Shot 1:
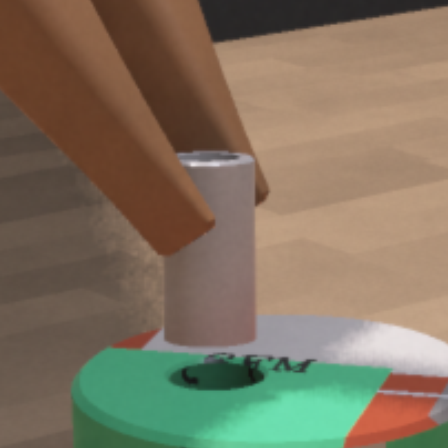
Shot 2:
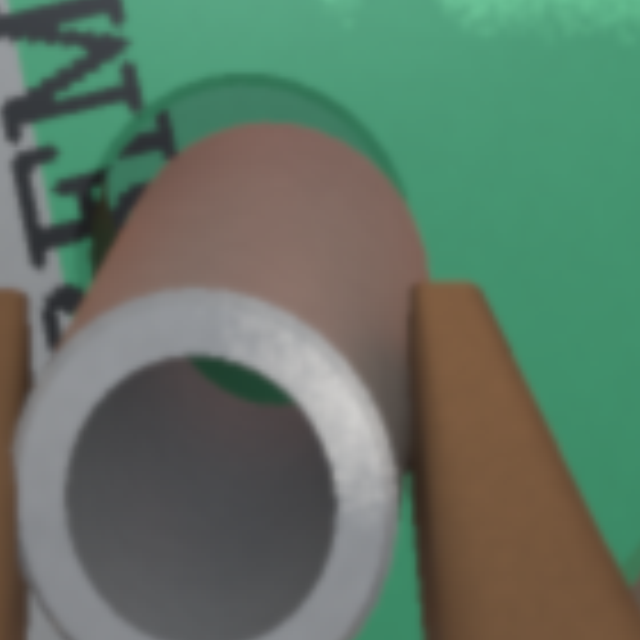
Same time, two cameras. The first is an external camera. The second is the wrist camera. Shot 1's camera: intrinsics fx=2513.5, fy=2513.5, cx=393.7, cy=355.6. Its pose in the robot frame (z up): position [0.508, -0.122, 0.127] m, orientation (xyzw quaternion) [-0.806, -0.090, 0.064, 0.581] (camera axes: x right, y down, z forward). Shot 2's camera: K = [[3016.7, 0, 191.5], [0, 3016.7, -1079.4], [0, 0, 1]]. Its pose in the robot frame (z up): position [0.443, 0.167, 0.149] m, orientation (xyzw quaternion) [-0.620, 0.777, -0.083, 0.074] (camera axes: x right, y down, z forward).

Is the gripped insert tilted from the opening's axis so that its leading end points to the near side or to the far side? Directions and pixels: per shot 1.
Near side
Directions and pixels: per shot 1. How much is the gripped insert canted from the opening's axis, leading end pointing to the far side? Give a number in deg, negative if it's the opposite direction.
-7
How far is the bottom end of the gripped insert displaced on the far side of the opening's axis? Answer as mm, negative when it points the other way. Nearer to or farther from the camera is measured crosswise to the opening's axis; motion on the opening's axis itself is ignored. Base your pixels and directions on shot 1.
-0.8
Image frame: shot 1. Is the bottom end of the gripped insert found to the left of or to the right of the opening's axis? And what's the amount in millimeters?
Left, 0.7 mm
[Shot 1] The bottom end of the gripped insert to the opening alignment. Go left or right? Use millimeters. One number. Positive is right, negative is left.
0.7
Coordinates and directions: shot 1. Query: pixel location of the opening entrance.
(216, 373)
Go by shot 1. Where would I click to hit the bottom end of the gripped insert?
(210, 338)
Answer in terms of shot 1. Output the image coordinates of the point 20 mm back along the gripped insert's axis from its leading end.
(208, 182)
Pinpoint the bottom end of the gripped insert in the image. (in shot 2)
(273, 288)
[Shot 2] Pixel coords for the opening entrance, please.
(245, 253)
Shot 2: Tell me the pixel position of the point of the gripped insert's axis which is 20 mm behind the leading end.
(212, 465)
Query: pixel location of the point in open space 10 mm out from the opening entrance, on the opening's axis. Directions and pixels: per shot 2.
(247, 312)
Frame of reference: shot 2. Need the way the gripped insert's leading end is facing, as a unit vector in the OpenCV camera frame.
[0.12, 0.17, 0.98]
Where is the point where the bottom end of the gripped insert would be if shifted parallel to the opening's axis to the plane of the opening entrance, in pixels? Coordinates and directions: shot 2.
(271, 259)
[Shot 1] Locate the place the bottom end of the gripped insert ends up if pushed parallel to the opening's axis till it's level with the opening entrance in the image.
(211, 375)
